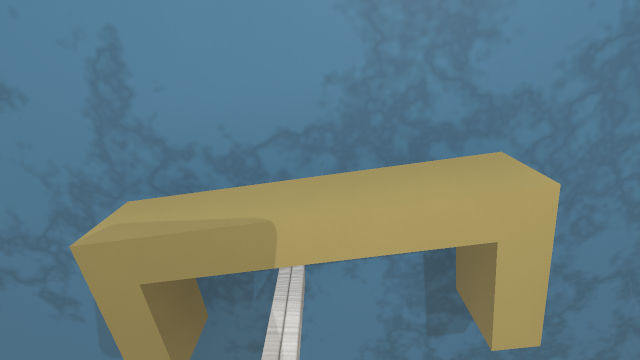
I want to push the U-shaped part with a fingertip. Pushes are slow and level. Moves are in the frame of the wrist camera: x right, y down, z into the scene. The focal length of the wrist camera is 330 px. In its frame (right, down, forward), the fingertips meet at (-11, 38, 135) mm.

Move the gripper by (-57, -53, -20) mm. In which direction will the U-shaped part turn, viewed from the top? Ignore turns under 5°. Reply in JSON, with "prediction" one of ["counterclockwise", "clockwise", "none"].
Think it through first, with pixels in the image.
The push goes from (292, 274) to (122, 139).
In the image, it goes mostly left.
The center of mass is at (315, 244). Projected to the push's height, it's at (315, 231).
The push's line passes below the center of mass.
Pushing left, below the center of mass, turns it clockwise.
Answer: {"prediction": "clockwise"}

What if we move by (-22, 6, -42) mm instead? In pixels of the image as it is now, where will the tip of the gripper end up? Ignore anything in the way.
(201, 336)

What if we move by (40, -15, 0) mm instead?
(392, 238)
